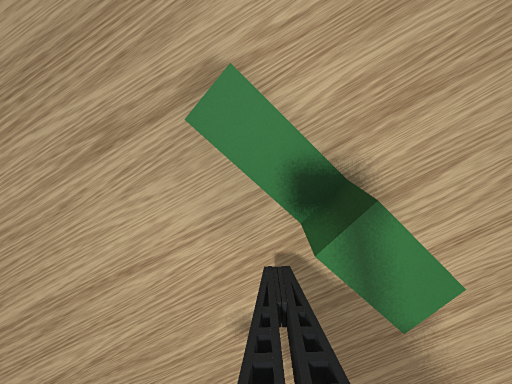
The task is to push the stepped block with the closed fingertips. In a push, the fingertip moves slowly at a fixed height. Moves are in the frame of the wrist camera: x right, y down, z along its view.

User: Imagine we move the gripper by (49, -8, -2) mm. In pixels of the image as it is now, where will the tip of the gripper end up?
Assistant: (372, 262)

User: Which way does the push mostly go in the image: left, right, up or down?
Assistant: right

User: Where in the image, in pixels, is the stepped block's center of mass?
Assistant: (339, 218)

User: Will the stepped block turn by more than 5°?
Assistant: Yes.

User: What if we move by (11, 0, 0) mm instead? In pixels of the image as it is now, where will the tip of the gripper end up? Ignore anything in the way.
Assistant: (298, 277)

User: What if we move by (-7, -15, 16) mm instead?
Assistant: (262, 241)

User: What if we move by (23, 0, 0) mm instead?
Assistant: (321, 277)

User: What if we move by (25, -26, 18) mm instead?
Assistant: (316, 221)

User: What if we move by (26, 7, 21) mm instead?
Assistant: (317, 277)

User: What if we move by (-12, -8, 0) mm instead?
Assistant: (254, 260)

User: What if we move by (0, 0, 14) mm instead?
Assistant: (274, 268)
